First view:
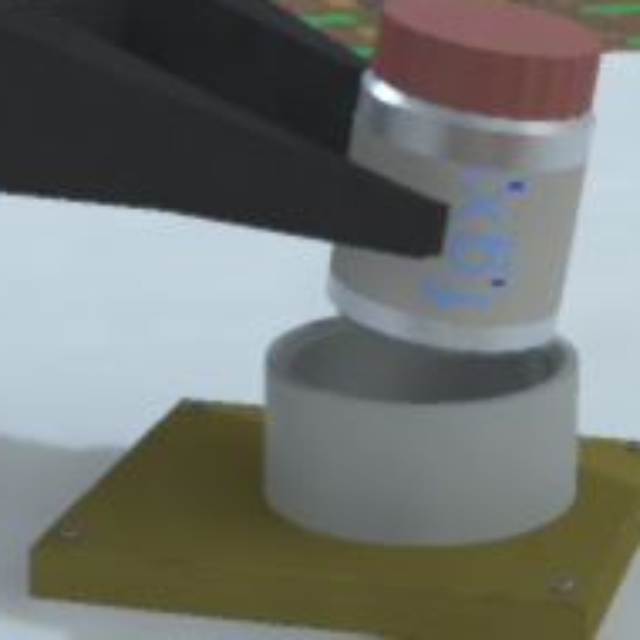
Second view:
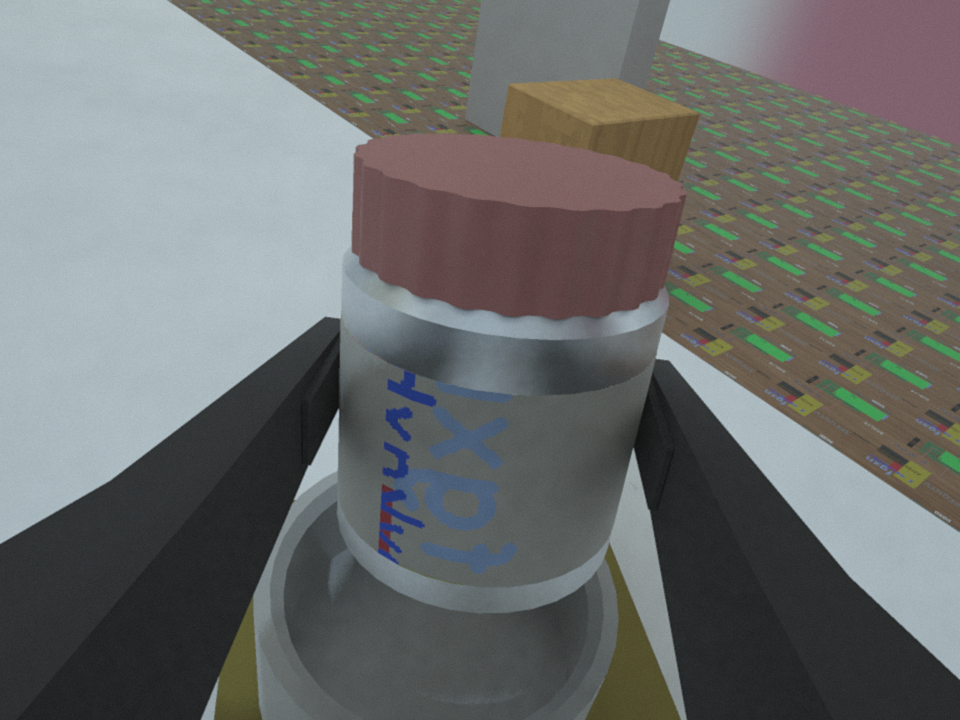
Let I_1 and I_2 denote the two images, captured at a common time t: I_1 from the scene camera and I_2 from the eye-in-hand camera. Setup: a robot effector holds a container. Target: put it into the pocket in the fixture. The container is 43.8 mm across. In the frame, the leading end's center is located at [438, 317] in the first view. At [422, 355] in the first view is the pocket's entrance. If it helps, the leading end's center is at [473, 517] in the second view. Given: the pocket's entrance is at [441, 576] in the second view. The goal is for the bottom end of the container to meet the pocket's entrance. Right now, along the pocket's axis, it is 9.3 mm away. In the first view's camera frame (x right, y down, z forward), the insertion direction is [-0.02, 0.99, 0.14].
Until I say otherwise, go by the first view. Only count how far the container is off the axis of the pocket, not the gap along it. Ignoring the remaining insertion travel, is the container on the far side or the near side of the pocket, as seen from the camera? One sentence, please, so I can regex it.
It is on the near side.
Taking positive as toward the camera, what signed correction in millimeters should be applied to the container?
-5.6 mm
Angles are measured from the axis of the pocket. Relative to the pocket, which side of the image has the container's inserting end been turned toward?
Left
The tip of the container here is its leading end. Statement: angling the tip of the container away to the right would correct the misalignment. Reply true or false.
true
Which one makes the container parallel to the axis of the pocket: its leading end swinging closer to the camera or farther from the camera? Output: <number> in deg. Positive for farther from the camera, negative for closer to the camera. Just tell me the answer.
-1.4
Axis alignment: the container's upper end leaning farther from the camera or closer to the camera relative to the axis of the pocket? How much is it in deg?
1.4 degrees closer
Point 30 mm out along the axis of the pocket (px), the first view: [424, 201]
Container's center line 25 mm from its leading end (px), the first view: [462, 190]
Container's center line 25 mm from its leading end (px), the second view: [491, 384]
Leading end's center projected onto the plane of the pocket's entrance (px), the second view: [465, 553]
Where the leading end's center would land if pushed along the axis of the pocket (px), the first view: [438, 365]
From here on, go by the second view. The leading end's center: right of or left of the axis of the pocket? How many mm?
3.1 mm right
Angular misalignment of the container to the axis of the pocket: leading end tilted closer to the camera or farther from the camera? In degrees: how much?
8.5 degrees closer
